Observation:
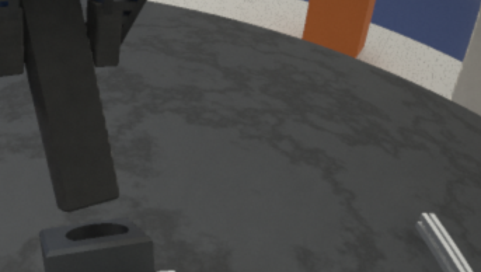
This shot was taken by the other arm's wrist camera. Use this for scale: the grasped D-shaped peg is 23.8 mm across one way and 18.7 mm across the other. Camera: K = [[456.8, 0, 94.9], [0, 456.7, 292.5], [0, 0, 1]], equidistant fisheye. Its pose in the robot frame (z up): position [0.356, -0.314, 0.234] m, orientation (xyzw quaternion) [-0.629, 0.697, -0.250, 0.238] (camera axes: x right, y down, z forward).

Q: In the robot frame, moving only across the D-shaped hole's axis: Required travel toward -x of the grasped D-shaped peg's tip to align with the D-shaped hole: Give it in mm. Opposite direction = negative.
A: -4.5
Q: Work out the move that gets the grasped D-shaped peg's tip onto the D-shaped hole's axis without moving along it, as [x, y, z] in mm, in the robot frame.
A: [4.5, -2.1, -2.1]
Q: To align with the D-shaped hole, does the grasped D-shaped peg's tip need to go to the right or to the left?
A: Right
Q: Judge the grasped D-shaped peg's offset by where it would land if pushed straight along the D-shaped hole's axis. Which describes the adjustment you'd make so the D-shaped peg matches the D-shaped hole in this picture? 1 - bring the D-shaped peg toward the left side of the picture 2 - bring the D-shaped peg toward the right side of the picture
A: 2
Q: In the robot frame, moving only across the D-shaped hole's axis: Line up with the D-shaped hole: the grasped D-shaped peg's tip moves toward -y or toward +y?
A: -y
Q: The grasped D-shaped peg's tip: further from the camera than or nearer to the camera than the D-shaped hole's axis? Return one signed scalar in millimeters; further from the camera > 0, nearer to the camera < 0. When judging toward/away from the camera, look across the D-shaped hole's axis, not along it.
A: -5.0
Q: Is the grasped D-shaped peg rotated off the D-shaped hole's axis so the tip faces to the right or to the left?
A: Right
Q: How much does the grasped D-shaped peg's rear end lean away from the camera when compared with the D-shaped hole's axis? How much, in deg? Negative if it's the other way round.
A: -1
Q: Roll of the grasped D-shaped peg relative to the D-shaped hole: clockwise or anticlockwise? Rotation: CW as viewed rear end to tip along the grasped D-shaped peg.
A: Anticlockwise
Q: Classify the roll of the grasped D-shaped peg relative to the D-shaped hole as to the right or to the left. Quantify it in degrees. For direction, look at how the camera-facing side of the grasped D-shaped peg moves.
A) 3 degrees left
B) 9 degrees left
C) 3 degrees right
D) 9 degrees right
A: D
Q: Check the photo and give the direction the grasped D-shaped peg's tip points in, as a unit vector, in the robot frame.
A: [-0.42, -0.14, -0.89]
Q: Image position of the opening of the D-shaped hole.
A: (97, 232)
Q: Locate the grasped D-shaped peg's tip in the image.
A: (89, 203)
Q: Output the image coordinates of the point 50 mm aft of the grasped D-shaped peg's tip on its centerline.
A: (60, 70)
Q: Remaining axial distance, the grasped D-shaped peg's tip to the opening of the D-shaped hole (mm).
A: 13.0 mm
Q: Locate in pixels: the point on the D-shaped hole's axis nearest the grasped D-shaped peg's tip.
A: (93, 199)
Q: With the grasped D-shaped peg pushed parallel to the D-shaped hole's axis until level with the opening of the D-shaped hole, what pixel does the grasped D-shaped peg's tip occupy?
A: (92, 236)
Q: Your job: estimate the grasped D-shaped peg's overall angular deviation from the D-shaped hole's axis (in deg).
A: 6 degrees
